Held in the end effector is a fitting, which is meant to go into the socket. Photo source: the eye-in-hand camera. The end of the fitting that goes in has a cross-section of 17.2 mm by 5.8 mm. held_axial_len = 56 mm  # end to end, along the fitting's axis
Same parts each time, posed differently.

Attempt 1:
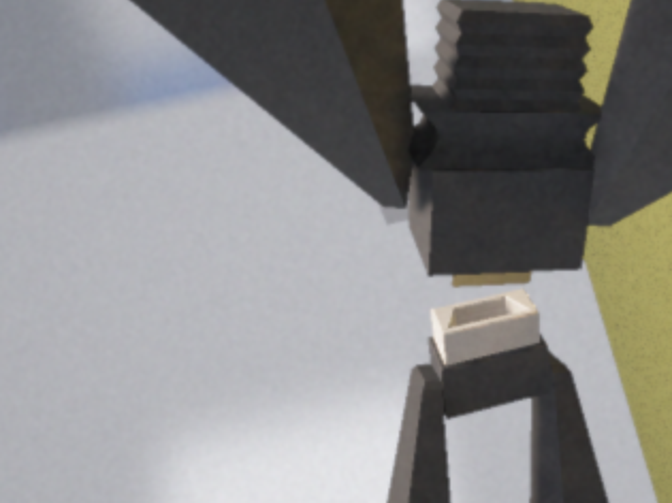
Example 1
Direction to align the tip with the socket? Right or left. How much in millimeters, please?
Left, 1 mm

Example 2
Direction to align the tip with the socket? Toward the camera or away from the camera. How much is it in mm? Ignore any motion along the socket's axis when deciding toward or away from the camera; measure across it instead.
Away, 6 mm

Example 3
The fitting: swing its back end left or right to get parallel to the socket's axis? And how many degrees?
Left, 8 degrees

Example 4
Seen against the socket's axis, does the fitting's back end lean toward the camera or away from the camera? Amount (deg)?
Away, 6 degrees

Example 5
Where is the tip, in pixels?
(488, 279)

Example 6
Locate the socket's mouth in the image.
(484, 310)

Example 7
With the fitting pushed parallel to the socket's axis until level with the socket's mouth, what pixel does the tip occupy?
(491, 324)

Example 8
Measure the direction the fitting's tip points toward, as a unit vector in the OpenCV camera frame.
[-0.07, 0.91, 0.41]

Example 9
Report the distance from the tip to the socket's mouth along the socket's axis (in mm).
12 mm

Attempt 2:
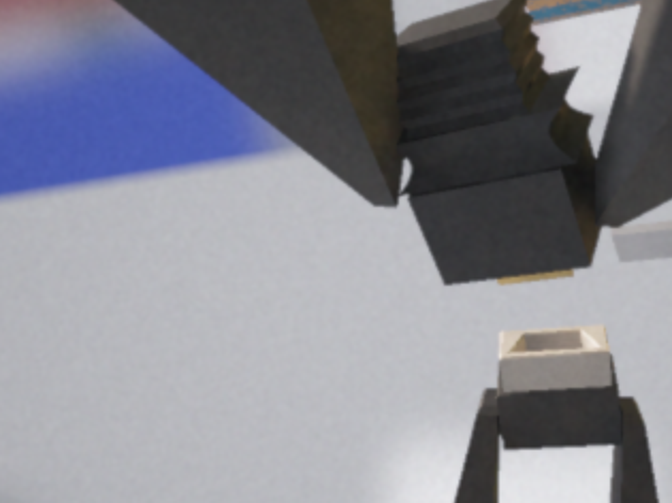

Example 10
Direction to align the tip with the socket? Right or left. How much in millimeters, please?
Right, 2 mm

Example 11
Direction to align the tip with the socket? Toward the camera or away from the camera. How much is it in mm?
Toward, 7 mm

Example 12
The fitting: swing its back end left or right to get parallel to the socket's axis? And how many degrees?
Right, 12 degrees

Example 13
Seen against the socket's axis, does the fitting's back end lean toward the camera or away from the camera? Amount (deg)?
Toward, 3 degrees

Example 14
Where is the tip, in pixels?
(539, 273)

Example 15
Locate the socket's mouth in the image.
(553, 340)

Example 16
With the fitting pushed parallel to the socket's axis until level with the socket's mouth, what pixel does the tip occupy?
(543, 322)

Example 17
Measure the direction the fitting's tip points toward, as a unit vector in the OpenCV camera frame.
[0.33, 0.83, 0.45]

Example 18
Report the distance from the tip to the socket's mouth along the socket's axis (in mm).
12 mm

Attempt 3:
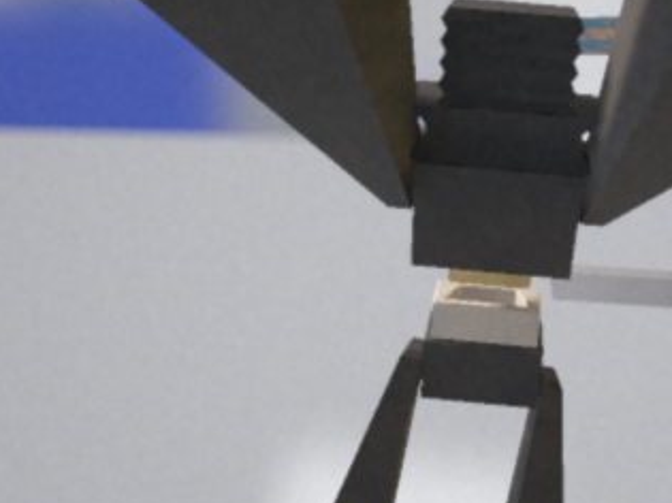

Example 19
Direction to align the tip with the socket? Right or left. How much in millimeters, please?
0 mm

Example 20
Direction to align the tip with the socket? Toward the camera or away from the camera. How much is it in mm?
0 mm

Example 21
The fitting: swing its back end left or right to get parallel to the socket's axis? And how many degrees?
0 degrees

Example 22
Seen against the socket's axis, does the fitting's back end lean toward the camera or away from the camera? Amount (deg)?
0 degrees

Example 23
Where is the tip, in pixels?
(489, 279)

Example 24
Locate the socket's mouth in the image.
(488, 294)

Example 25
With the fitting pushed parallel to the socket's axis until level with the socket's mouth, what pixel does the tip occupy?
(488, 294)

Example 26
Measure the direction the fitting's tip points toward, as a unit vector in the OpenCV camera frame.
[-0.07, 0.91, 0.41]

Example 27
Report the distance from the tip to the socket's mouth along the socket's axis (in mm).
4 mm

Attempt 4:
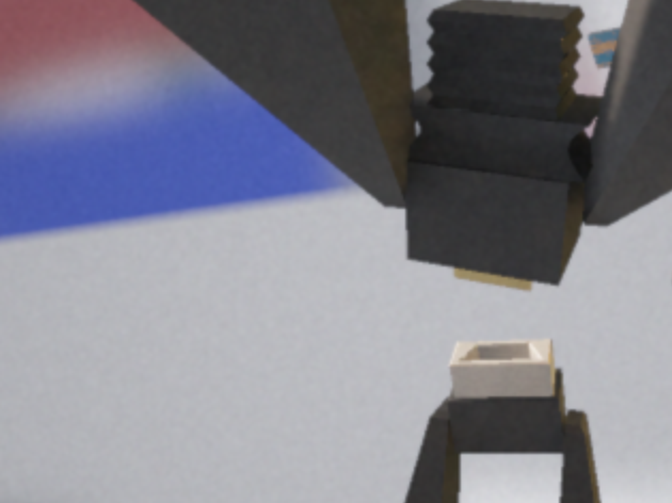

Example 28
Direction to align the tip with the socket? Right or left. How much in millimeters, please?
Left, 1 mm

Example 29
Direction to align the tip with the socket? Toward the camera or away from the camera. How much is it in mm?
Away, 4 mm

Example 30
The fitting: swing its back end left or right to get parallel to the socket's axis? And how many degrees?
Left, 9 degrees

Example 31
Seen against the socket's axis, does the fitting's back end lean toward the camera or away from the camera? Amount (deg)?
Toward, 4 degrees

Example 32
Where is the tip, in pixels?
(495, 278)

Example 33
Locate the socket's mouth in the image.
(501, 351)

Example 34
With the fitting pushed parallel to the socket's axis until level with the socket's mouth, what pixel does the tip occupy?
(506, 359)

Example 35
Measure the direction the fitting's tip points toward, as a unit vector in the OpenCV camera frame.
[-0.03, 0.90, 0.44]

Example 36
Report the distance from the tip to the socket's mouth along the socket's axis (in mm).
20 mm
